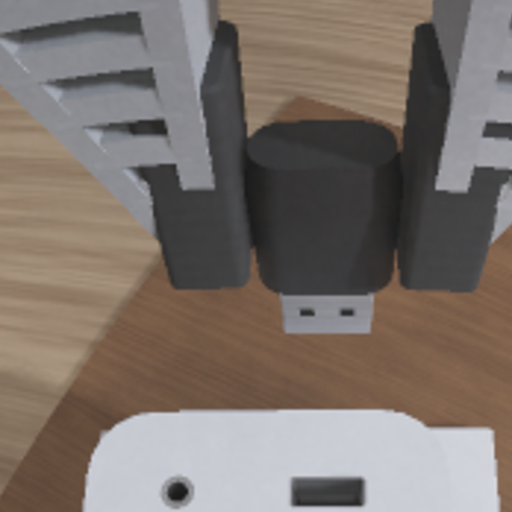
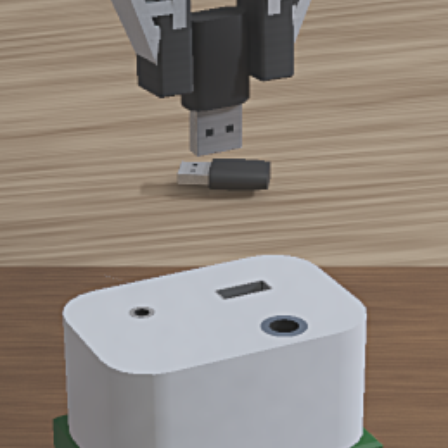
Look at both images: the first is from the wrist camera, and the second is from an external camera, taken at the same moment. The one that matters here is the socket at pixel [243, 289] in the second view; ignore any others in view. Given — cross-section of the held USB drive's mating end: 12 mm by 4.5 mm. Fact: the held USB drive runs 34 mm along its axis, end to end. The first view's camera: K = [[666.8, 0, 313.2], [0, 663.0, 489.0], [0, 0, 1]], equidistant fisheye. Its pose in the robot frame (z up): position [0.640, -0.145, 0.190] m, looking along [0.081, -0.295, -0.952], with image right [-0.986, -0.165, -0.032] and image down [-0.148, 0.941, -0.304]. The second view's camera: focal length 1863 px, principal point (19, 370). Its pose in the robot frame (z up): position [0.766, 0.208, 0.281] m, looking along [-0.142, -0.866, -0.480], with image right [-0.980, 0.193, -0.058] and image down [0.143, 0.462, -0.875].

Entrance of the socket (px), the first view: (327, 492)
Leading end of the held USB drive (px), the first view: (327, 320)
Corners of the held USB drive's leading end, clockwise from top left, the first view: (285, 307), (369, 307), (370, 334), (284, 334)
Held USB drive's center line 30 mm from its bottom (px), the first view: (323, 170)
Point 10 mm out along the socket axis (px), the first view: (326, 473)
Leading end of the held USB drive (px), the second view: (215, 149)
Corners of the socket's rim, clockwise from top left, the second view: (215, 291), (262, 280), (271, 288), (224, 299)
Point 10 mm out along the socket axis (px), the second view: (243, 252)
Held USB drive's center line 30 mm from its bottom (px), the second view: (214, 29)
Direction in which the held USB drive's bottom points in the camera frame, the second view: [0.06, 0.88, 0.48]
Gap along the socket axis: 30.7 mm
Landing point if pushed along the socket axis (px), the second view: (216, 264)
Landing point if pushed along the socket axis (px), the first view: (329, 410)
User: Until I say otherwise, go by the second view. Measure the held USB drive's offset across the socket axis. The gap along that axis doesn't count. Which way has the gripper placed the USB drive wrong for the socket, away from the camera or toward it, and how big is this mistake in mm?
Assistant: Away from the camera, 14.4 mm.
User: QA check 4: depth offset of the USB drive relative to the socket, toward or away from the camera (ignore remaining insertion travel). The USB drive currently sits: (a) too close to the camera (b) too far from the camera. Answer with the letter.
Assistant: b
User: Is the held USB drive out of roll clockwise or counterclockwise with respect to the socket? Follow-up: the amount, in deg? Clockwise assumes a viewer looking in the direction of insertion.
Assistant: 0 degrees
